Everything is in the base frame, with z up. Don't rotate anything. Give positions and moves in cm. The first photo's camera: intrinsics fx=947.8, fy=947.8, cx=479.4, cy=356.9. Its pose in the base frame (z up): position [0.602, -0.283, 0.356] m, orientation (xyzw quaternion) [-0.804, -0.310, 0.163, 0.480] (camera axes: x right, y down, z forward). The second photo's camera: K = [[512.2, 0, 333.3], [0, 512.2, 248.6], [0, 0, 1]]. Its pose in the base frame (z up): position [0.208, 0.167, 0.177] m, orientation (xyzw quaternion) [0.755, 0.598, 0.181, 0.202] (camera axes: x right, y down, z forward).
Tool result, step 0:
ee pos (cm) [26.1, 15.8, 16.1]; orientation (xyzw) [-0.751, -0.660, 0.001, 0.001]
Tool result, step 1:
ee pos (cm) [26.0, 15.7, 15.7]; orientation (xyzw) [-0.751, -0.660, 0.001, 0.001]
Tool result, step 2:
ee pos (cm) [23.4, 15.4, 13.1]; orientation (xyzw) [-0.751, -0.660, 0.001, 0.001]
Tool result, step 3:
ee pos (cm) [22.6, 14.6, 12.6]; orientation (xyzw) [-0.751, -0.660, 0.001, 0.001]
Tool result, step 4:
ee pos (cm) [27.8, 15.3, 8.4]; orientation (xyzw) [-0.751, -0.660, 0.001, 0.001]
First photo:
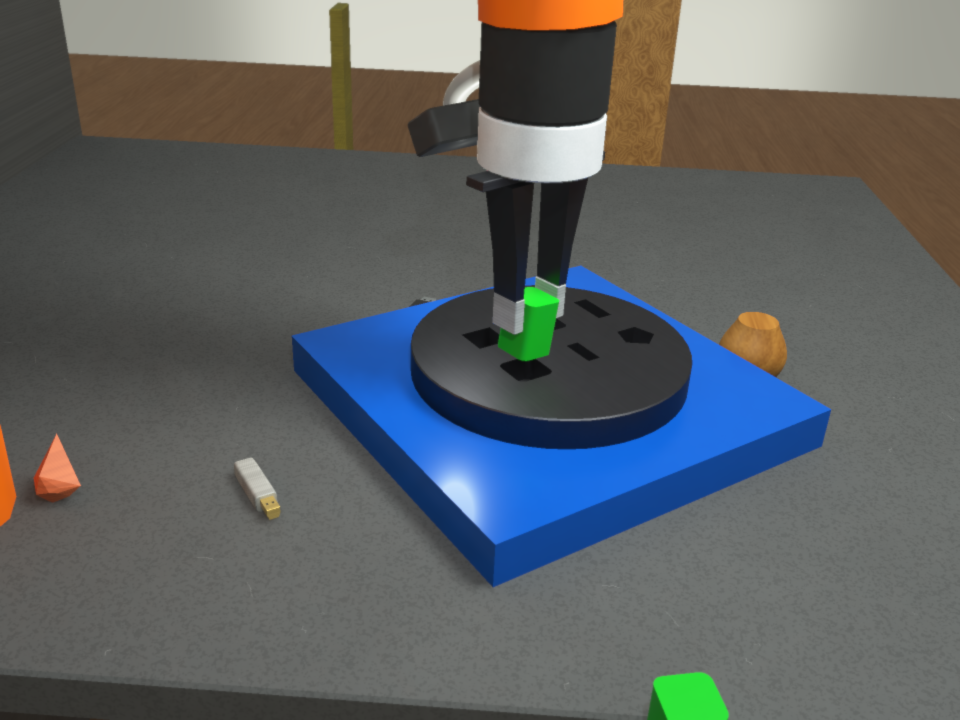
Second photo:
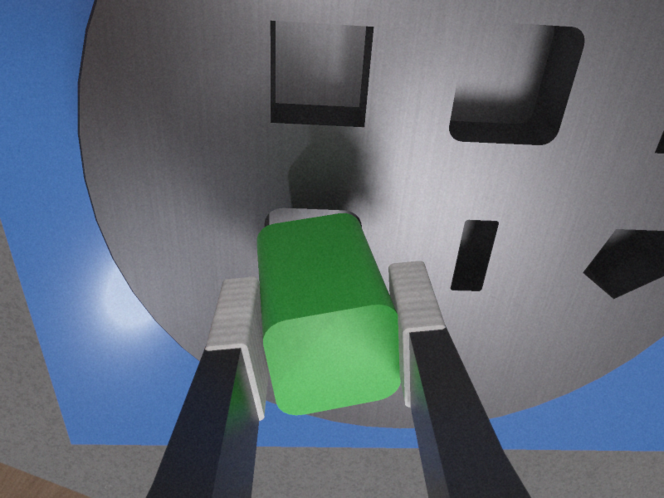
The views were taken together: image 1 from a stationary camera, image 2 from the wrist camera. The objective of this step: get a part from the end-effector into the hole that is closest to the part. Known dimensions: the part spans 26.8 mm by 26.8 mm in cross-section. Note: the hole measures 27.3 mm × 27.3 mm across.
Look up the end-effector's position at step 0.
[26.1, 15.8, 16.1]

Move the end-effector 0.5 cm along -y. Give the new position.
[27.8, 14.8, 8.4]
